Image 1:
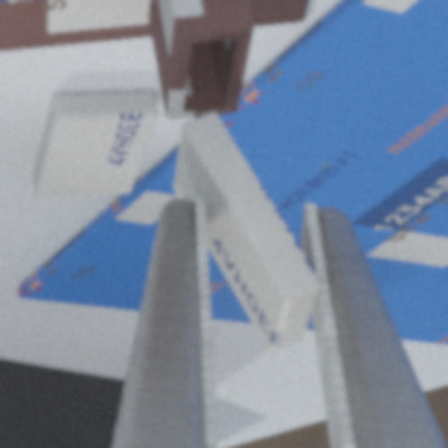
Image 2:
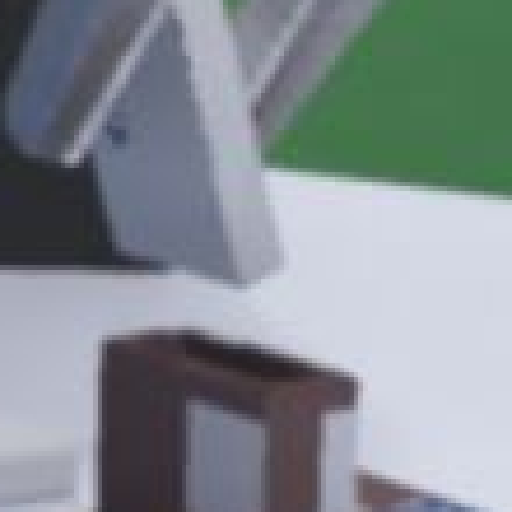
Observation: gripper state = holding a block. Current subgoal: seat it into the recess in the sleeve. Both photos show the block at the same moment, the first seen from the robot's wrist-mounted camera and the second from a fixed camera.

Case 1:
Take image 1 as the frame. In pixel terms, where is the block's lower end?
(191, 147)

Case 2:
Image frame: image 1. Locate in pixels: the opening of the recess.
(209, 76)

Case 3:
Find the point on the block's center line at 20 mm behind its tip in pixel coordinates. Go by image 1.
(276, 288)

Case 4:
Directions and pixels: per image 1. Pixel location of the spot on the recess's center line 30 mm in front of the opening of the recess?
(257, 316)

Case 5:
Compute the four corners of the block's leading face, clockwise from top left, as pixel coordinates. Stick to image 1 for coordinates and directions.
(181, 122), (210, 109), (200, 169), (173, 182)

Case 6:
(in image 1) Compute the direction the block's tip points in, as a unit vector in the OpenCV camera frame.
[-0.47, -0.70, 0.53]

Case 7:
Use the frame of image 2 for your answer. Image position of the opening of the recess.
(228, 355)

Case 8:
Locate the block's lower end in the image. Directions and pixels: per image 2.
(201, 262)

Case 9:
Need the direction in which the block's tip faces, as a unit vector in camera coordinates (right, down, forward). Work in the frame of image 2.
[0.20, 0.91, 0.36]

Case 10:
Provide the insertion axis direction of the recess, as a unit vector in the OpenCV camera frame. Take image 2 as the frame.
[-0.04, 0.99, 0.14]

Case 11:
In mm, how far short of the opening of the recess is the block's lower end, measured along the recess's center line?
6 mm

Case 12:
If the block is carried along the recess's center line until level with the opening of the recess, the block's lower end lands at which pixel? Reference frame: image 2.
(199, 333)

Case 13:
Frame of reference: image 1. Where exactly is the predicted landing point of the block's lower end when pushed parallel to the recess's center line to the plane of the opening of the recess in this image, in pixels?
(183, 107)

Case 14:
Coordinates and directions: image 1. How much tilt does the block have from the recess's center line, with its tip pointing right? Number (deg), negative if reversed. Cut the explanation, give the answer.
-19

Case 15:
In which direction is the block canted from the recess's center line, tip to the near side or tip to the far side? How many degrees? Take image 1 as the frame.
Near side, 3 degrees

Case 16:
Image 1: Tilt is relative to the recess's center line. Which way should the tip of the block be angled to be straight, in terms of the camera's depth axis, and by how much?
Away from the camera, 3°

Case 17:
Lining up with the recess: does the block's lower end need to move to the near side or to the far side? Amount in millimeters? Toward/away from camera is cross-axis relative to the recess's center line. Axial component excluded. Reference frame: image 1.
Near side, 6 mm

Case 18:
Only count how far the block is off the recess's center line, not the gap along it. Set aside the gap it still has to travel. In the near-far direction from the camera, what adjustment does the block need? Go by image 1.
Move it nearer the camera.

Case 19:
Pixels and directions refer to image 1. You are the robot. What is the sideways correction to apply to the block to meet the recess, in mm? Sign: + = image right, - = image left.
+4 mm
